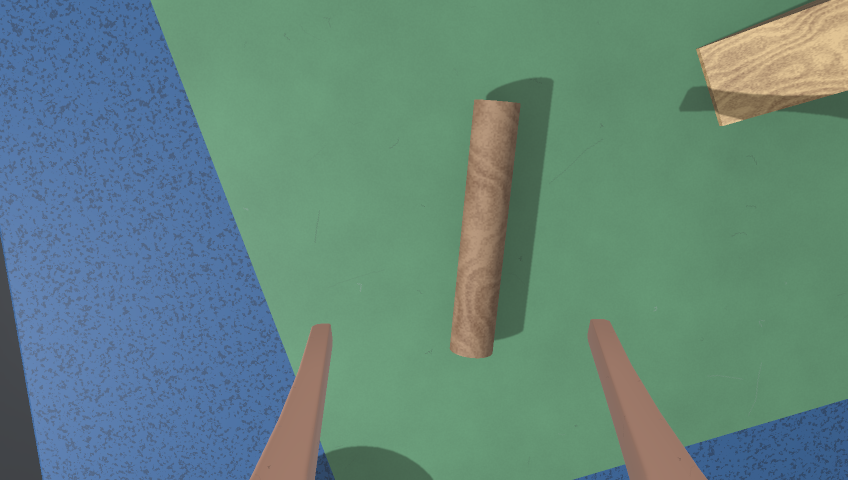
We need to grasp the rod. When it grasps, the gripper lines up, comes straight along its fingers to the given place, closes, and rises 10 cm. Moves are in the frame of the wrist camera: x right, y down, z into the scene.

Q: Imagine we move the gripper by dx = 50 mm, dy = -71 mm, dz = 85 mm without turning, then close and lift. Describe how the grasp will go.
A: A finger hits the rod on the way in.

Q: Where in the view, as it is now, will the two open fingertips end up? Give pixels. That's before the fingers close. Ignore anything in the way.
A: (496, 112) and (662, 109)

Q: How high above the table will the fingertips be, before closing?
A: 15 mm

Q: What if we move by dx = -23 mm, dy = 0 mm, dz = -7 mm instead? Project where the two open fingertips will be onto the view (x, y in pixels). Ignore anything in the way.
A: (228, 336) and (498, 332)

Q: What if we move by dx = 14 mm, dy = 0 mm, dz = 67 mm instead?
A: (399, 304) and (579, 301)
